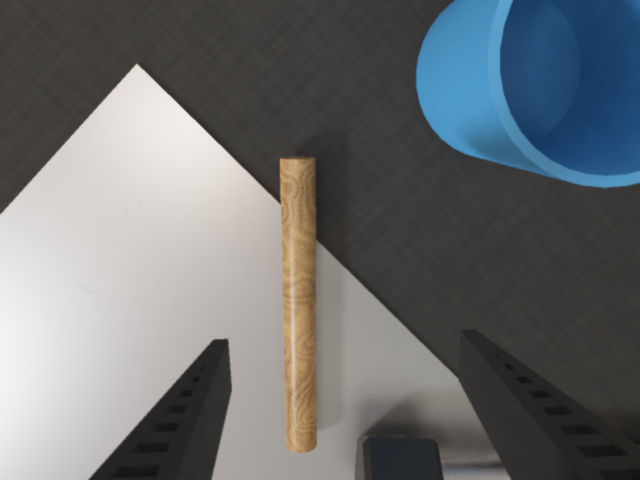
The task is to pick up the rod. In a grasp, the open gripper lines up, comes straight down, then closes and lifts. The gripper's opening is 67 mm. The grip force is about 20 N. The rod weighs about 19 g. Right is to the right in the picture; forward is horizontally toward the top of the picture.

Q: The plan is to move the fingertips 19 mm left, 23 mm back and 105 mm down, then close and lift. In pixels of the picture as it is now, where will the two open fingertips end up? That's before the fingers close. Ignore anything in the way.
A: (222, 308) and (358, 303)

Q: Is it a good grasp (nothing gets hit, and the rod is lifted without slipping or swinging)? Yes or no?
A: Yes

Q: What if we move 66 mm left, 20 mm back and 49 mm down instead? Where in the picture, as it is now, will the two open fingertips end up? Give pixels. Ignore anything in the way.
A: (77, 357) and (252, 350)

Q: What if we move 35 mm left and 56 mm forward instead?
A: (88, 172) and (342, 165)

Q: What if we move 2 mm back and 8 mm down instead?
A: (234, 356) and (451, 348)

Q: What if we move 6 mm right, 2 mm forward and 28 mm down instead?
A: (258, 320) and (453, 312)
